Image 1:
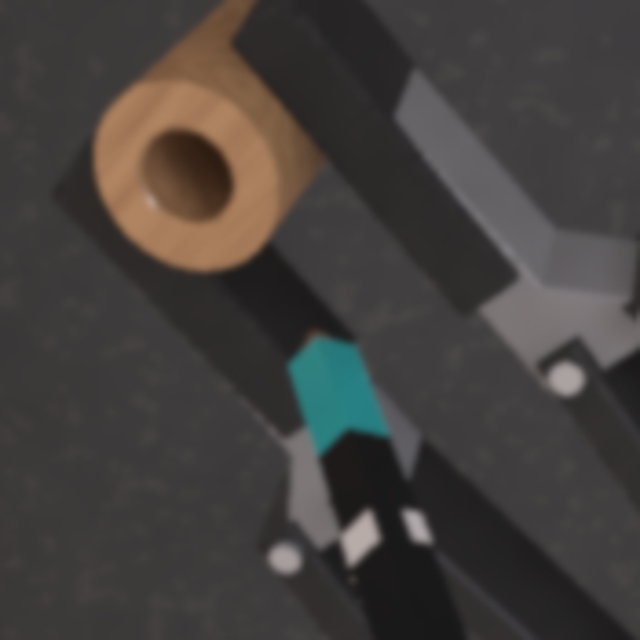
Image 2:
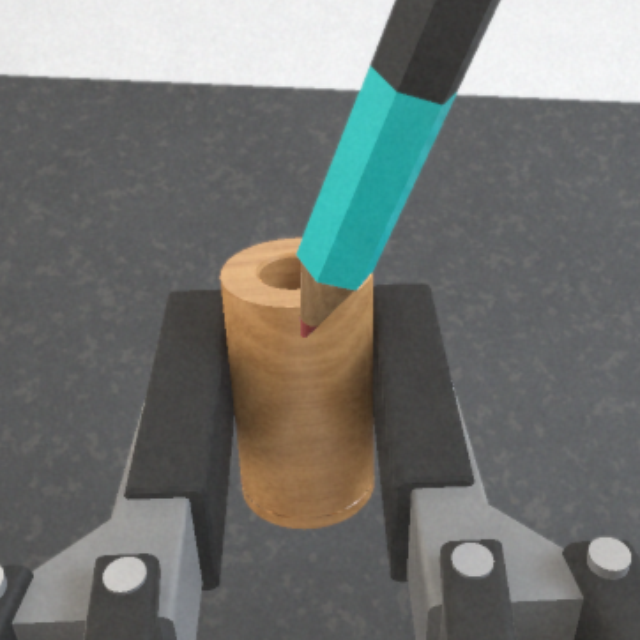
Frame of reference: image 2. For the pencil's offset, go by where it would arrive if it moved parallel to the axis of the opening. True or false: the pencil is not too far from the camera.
True
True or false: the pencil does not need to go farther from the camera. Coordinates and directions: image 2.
False
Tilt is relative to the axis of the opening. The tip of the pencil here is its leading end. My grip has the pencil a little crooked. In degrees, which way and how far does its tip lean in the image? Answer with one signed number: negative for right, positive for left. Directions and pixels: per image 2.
19°
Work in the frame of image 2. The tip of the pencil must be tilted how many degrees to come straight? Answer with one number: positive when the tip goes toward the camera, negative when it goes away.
+14°
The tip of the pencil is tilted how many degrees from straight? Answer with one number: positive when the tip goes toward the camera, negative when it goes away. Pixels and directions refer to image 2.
-14°
